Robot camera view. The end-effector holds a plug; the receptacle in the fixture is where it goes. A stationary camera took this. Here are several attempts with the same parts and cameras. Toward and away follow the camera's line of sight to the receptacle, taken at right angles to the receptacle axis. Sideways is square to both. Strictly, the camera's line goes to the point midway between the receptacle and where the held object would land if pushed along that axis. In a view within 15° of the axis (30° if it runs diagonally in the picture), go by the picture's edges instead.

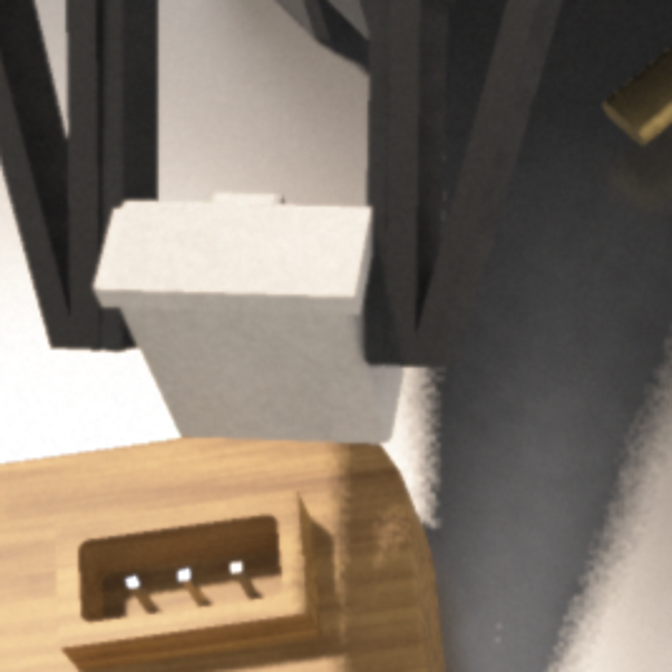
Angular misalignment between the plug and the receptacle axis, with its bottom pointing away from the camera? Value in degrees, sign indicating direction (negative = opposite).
-8
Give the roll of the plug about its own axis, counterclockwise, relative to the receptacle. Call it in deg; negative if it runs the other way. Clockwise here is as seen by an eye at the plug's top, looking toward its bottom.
-12
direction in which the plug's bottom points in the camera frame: [0.05, 0.50, 0.86]

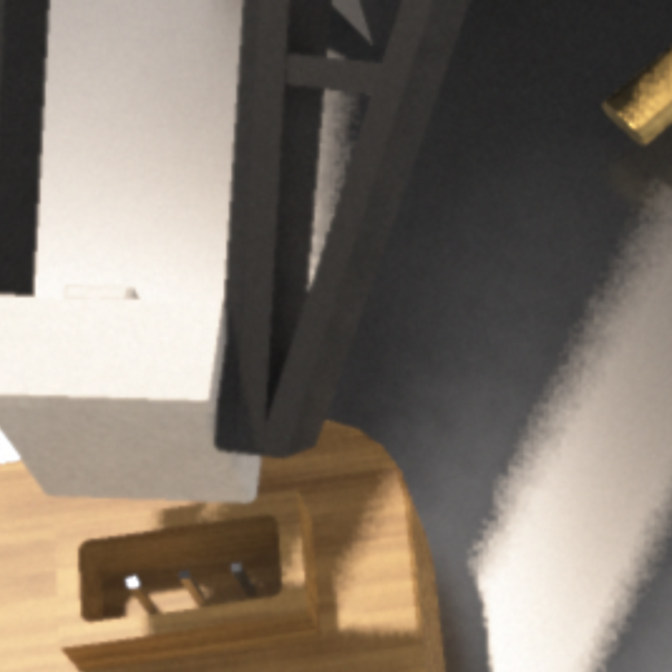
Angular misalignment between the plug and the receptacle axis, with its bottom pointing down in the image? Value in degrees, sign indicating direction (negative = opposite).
0
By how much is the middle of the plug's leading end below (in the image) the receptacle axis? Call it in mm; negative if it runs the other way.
-1.1
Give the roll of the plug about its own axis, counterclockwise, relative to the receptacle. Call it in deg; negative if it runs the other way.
-11
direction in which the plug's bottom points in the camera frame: [0.03, 0.37, 0.93]

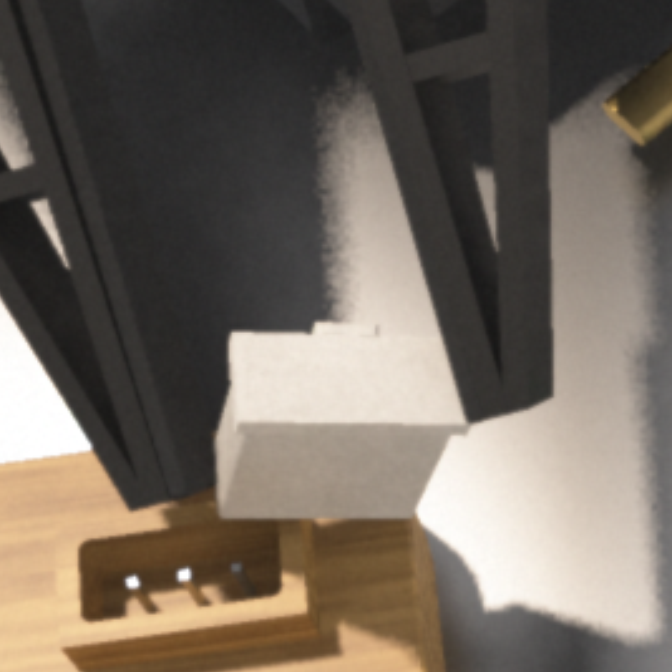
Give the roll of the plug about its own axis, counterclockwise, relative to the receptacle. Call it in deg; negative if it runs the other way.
0
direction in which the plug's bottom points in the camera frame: [-0.31, 0.39, 0.87]

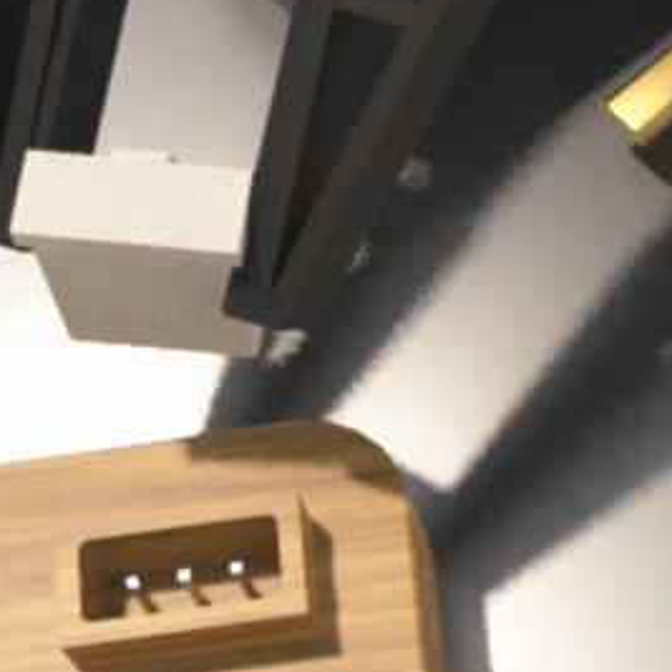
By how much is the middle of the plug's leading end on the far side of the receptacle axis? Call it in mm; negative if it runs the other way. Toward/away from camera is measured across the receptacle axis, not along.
19.8
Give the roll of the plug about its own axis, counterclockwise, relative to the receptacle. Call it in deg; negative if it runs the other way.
-12
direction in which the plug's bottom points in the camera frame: [-0.06, 0.38, 0.92]

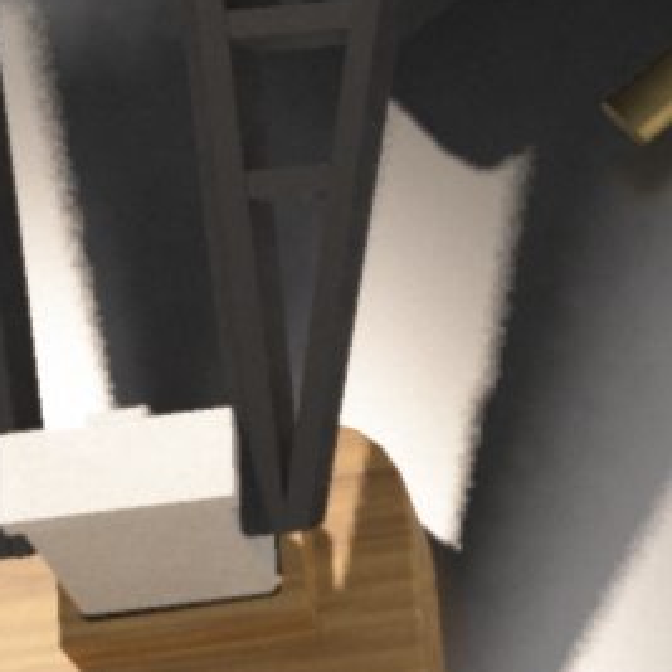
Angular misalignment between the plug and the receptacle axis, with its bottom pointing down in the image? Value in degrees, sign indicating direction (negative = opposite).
3
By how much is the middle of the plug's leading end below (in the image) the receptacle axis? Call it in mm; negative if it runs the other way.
0.0
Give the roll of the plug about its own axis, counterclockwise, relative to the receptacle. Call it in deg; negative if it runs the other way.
-2
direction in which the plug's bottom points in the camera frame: [0.05, 0.41, 0.91]

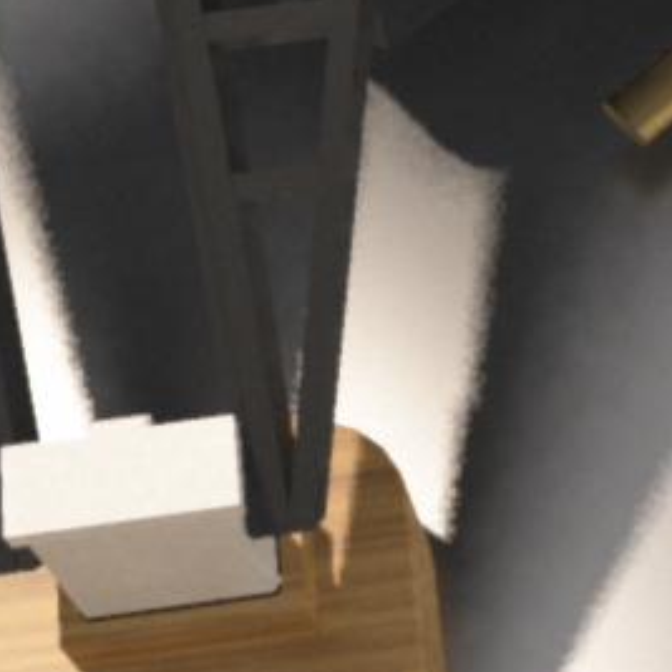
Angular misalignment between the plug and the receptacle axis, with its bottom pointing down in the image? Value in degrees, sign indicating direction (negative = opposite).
0
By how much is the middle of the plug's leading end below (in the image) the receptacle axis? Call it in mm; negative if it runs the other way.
0.0
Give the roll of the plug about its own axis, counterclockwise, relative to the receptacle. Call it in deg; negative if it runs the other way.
0
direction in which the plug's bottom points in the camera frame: [0.03, 0.37, 0.93]

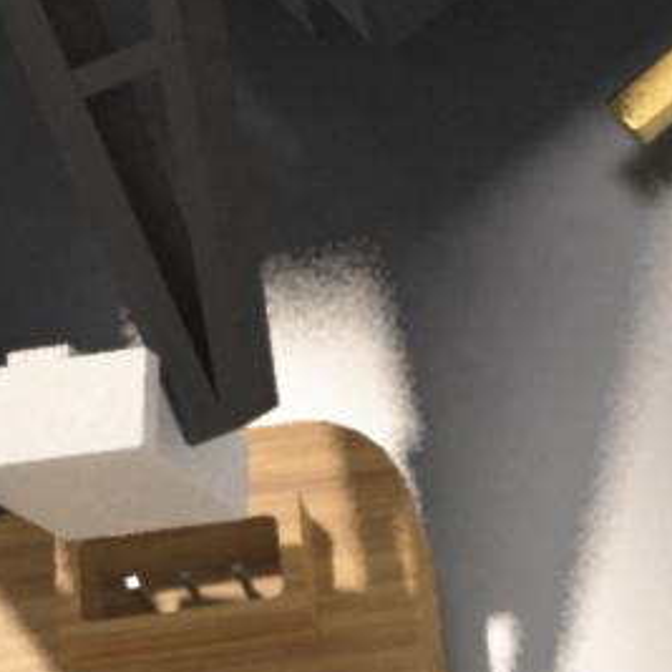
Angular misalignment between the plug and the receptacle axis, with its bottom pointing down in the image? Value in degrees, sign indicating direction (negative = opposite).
-5
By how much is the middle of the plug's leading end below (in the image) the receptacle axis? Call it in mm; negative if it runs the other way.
-2.3
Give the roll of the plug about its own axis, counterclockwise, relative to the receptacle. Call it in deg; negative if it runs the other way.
-7
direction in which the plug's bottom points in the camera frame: [0.26, 0.27, 0.93]
